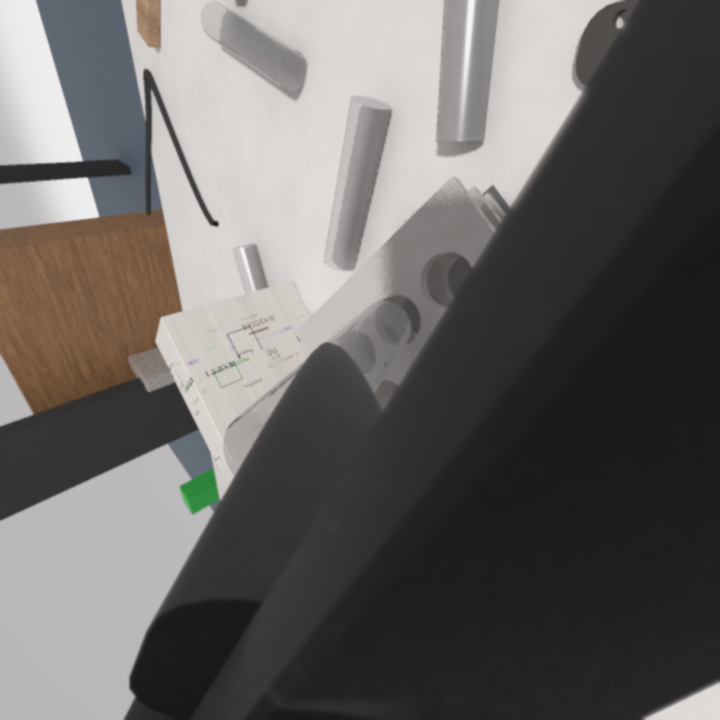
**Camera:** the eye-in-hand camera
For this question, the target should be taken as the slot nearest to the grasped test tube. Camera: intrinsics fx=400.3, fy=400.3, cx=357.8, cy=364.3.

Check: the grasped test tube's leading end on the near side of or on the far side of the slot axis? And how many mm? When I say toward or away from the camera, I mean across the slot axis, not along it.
0 mm
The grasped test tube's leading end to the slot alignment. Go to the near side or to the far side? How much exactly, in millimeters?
0 mm
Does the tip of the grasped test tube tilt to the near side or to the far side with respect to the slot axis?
far side
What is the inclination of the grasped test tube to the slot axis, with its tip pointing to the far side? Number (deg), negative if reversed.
13
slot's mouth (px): (397, 320)
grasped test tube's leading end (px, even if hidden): (385, 326)
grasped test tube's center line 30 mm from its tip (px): (359, 356)
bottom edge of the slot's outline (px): (402, 345)
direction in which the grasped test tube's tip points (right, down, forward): [0.30, -0.36, 0.88]
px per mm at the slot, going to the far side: 2.4
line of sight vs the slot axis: 29 degrees
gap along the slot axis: 9 mm
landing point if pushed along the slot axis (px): (398, 323)
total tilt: 18 degrees
